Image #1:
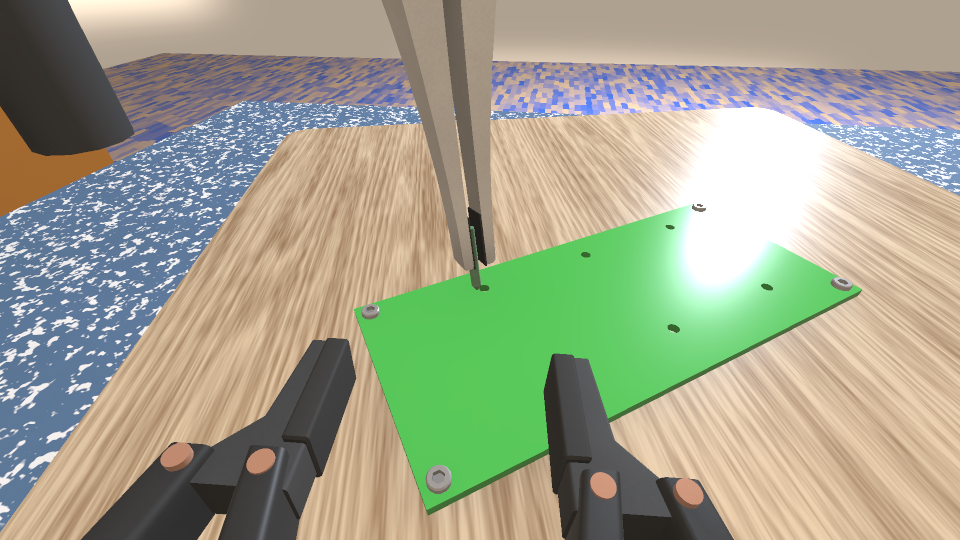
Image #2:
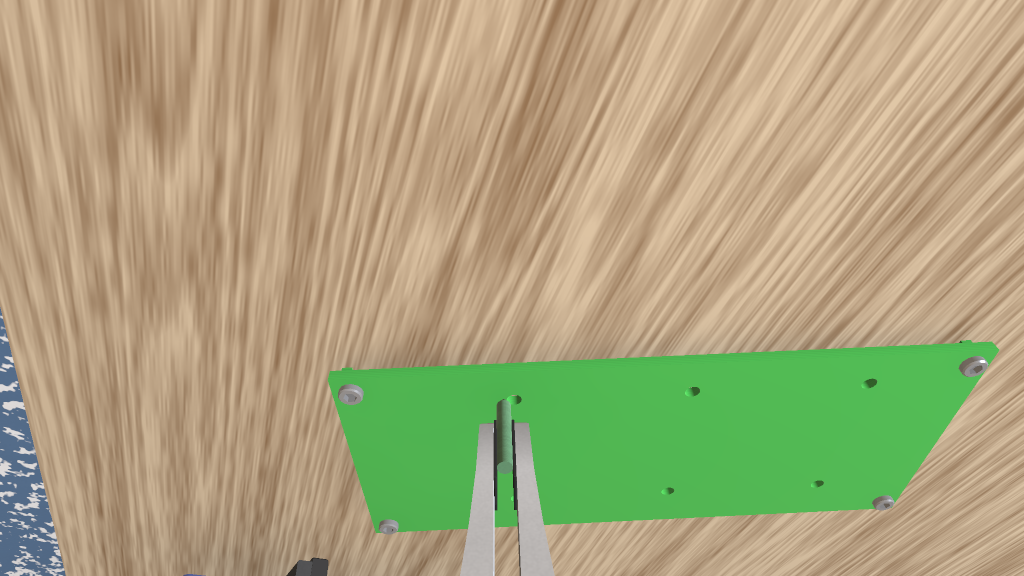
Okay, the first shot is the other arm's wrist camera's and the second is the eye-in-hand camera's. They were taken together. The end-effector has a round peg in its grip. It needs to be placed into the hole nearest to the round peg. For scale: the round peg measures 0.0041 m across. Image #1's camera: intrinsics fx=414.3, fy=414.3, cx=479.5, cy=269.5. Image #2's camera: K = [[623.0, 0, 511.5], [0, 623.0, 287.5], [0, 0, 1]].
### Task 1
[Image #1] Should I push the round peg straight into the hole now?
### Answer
No. Swing the round peg's rear end 6 deg right and 11 deg towards the camera, pivoting on its tip. Shift the round peg 3 mm right and 1 mm away from the camera. Then push it straight in.

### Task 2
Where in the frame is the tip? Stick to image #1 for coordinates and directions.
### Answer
[477, 289]

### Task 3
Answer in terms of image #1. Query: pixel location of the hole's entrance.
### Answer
[484, 288]

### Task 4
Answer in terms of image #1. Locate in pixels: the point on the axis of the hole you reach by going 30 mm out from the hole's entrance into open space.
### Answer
[483, 226]

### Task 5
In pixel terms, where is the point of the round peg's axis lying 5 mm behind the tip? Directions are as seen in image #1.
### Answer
[475, 278]

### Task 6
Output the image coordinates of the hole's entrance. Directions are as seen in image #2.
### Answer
[514, 399]

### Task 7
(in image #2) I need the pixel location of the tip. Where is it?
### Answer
[503, 400]

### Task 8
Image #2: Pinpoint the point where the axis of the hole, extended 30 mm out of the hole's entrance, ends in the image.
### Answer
[519, 491]

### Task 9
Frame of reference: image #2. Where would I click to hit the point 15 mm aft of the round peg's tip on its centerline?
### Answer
[504, 434]

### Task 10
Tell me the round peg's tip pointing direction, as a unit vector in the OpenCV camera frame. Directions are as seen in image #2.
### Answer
[-0.02, -0.46, 0.89]

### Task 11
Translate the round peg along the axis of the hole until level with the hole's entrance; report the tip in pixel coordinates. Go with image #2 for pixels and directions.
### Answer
[503, 399]

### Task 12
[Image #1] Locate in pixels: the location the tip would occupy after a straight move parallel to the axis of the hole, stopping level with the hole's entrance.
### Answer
[477, 290]
